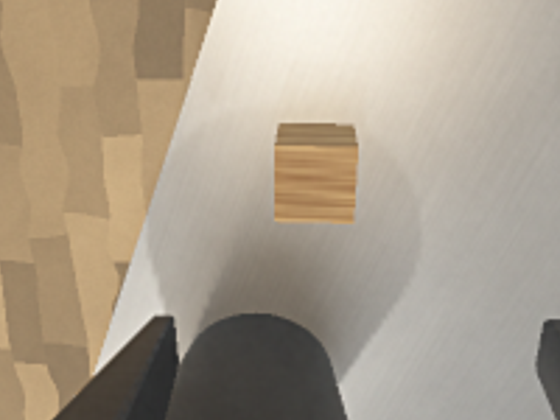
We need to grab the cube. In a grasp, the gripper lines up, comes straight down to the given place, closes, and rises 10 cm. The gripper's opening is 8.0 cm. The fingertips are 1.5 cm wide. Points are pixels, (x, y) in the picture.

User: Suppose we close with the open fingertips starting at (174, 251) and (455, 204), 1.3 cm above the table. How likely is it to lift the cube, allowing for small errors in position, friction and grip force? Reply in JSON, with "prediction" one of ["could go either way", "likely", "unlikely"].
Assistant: {"prediction": "could go either way"}
